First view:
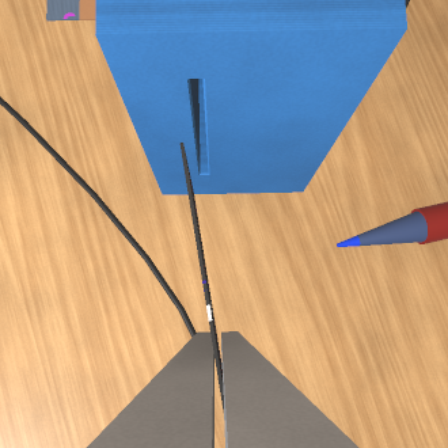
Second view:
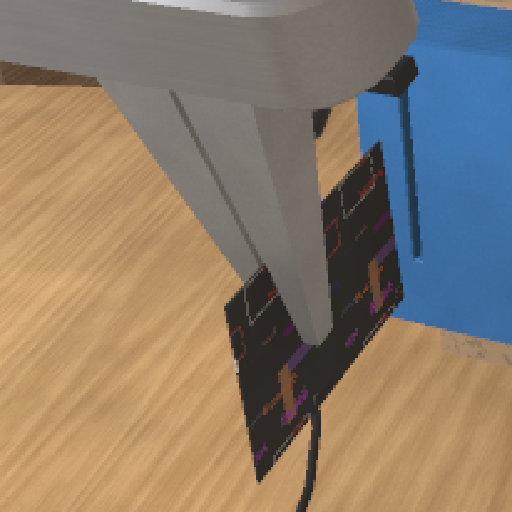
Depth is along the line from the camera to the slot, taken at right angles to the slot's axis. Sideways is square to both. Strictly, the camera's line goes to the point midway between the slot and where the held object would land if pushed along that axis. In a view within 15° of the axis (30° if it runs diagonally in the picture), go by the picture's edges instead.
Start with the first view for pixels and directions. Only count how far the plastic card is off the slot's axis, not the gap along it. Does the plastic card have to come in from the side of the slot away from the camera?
Yes
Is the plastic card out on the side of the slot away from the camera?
Yes
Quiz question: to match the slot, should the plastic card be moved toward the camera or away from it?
Toward it
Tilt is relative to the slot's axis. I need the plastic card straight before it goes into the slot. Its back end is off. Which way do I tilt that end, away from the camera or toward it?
Toward the camera.
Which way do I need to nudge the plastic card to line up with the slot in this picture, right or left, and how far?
Right, 4.0 mm
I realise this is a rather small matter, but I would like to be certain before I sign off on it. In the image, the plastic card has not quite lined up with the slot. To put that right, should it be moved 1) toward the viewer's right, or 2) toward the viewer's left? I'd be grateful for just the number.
1
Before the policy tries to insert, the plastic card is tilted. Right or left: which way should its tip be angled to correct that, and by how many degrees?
Right, 8 degrees
